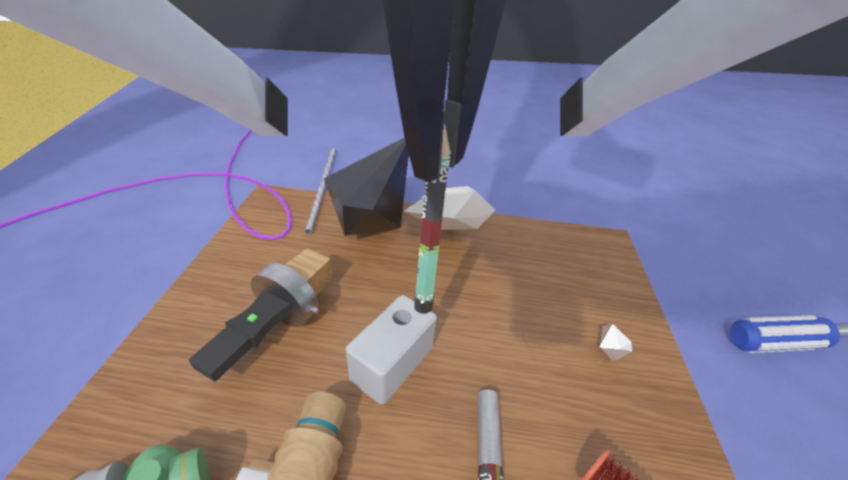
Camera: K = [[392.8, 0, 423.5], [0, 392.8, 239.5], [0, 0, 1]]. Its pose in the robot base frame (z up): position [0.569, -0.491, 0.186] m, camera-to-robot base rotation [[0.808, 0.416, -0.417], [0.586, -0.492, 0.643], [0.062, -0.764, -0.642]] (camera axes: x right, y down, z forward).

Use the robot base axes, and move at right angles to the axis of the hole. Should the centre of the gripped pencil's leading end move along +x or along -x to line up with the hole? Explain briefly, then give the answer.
Move right ≈ -10.0 mm, along [0.83, 0.56, 0.00]
Move farther from the camera ≈ 6.1 mm, along [-0.56, 0.83, 0.00]
x: -10.0 × 0.83 + 6.1 × -0.56 = -11.7 mm
Answer: -x
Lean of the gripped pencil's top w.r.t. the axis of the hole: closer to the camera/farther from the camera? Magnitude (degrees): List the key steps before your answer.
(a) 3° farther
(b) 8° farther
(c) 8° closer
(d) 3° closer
If it were straight, the gripped pencil would be seen about 40° from end-on
It's seen about 43° from end-on
Its top leans 43 - 40 = 3° farther from the camera, so its lower end points closer to the camera
Answer: a
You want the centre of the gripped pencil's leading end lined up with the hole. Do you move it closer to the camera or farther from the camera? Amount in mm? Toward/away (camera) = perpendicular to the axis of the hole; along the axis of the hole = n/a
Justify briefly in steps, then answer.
Lower end at (423, 308), hole at (402, 317)
Gap along the axis ≈ 15.2 mm
Pushed straight in, it lands at (421, 328)
Its miss has a component of 9.7 px closer to the camera
Scale that way ≈ 1.6 px/mm
Offset = 9.7 / 1.6 = 6.1 mm
Answer: 6.1 mm farther
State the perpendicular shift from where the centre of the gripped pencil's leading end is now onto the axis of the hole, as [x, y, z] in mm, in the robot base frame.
[-11.7, -0.6, 0.0]
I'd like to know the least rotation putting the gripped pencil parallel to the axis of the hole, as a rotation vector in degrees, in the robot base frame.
[3, 1, 0]
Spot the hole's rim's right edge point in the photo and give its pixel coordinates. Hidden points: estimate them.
(411, 317)
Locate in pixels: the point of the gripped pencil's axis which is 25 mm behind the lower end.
(427, 268)
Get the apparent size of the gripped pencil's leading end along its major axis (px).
15
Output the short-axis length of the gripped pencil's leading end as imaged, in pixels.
11
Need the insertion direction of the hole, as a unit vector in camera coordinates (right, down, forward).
[-0.06, 0.76, 0.64]
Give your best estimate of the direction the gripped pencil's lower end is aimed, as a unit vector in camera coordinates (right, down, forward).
[-0.07, 0.80, 0.60]
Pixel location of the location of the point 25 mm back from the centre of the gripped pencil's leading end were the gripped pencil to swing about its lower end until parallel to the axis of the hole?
(426, 270)
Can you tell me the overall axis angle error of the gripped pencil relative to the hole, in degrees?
3
